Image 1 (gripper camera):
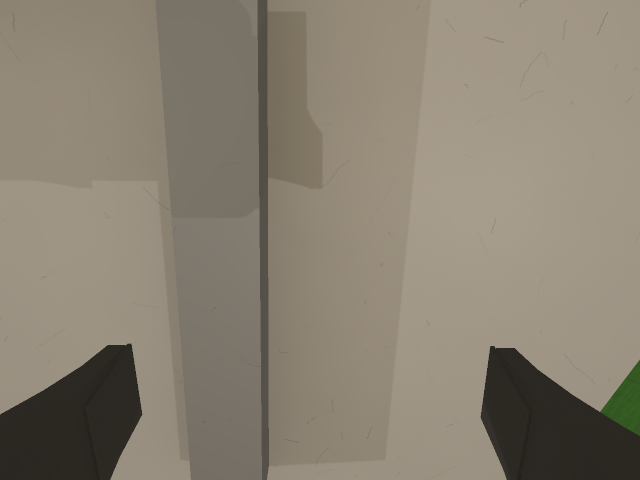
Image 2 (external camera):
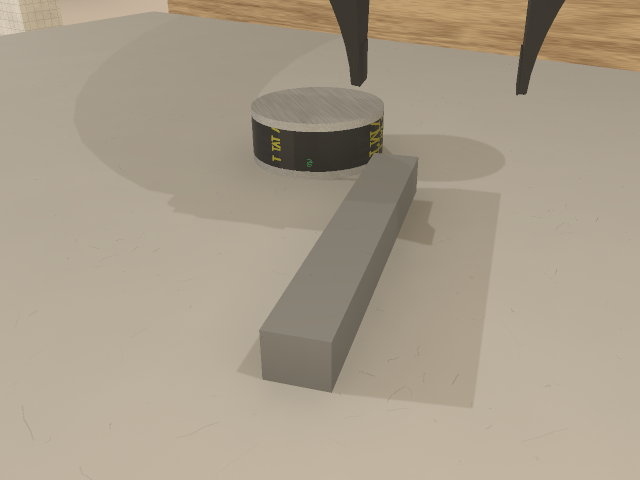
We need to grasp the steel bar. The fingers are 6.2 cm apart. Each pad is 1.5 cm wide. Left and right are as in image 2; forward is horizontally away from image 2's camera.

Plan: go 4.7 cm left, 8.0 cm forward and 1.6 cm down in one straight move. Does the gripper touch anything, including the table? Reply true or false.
false
